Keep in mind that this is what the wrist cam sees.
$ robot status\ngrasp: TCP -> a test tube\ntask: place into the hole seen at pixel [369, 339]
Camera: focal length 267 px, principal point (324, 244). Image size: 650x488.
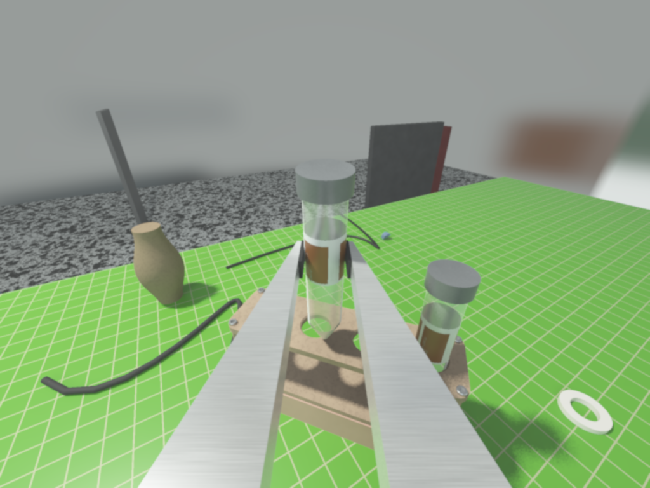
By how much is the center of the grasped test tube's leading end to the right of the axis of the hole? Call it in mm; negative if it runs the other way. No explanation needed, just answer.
-34.2
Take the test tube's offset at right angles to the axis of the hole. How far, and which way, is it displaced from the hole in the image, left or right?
34.2 mm left
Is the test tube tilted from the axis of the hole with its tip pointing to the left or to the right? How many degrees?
Left, 1°
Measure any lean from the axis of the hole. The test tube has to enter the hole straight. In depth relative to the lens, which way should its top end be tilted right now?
Away from the lens
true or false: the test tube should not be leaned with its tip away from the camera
true
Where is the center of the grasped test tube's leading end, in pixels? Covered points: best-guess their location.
(324, 335)
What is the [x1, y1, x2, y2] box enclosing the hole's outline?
[353, 327, 385, 352]
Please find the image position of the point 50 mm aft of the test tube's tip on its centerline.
(324, 289)
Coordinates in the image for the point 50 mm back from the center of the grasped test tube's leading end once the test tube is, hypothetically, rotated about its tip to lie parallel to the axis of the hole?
(324, 283)
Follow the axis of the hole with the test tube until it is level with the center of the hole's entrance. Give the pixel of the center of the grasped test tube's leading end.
(324, 337)
